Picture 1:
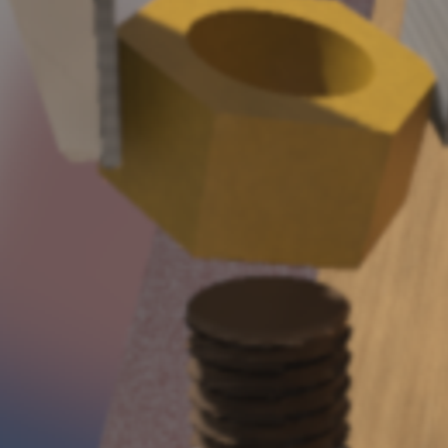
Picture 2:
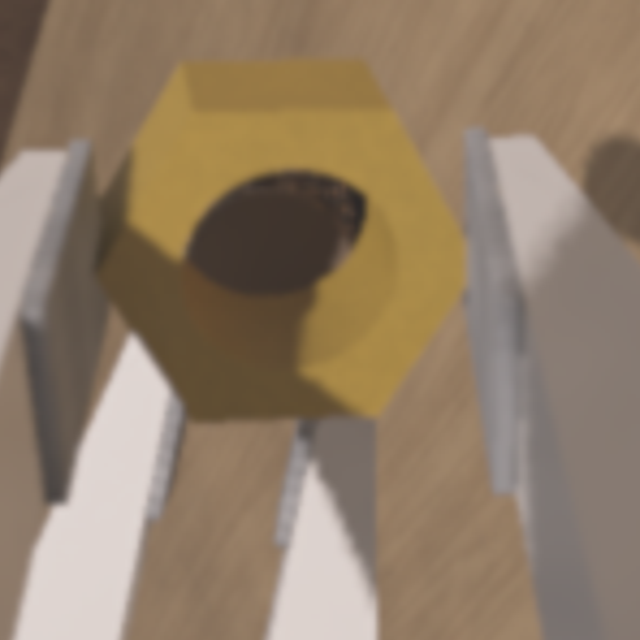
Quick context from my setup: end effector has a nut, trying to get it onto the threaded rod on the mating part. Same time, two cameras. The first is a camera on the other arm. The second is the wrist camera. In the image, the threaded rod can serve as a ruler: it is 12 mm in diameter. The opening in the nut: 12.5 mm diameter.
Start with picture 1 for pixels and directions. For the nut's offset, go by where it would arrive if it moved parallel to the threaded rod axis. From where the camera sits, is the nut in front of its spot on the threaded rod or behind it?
behind
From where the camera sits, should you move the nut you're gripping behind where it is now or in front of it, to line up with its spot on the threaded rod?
In front
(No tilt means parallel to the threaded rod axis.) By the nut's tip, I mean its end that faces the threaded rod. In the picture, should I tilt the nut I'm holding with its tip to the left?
No
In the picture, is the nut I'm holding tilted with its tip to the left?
Yes
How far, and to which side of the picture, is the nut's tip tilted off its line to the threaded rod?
11° to the left
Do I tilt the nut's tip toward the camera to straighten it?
Yes.
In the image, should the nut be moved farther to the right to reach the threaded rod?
Yes
